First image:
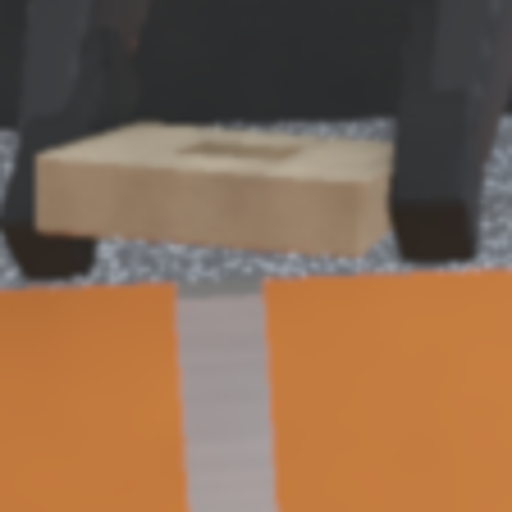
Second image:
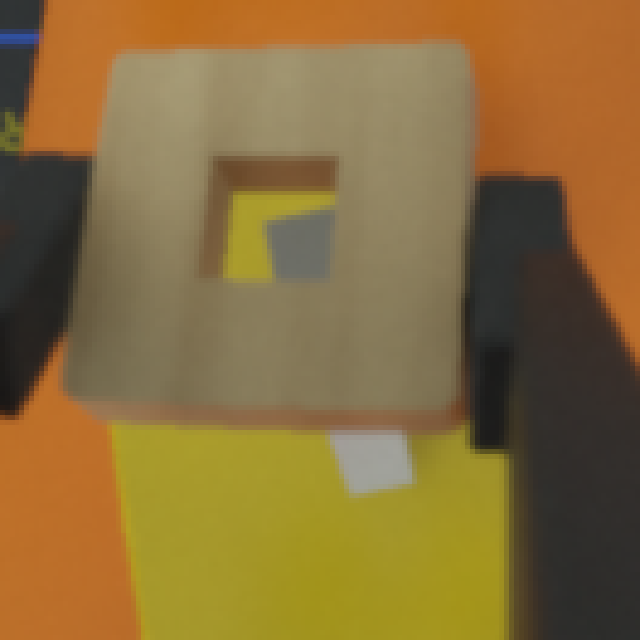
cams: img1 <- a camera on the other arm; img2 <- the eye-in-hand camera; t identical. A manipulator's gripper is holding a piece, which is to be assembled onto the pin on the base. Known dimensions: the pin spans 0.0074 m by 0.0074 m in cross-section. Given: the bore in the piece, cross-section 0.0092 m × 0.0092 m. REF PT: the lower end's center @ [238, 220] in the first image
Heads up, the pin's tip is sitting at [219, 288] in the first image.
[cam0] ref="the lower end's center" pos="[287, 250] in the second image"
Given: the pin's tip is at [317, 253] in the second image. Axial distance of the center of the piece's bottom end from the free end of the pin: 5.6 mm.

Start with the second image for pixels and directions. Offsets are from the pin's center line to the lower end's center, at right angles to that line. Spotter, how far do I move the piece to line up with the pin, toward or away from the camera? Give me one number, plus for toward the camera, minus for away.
-1.6 mm

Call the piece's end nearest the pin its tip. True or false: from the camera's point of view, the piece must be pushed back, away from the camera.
True

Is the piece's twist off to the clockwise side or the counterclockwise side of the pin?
clockwise

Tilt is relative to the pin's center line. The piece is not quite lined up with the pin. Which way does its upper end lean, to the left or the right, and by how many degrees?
To the left, 5.3°

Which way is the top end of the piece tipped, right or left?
It's tipped left.

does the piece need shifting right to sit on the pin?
yes

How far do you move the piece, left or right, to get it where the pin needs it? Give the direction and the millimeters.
2.1 mm right
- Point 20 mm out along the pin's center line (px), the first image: [205, 57]
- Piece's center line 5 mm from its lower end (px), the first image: [240, 163]
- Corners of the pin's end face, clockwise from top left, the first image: [177, 282], [261, 277], [263, 294], [174, 299]
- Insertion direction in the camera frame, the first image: [0.04, 0.98, 0.20]
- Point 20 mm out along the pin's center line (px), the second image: [283, 130]
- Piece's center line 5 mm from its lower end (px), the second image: [272, 223]
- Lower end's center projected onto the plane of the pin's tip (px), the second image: [297, 279]
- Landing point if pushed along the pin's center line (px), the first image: [241, 283]

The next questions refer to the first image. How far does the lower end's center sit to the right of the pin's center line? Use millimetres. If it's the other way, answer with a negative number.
2.0

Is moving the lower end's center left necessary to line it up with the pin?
Yes
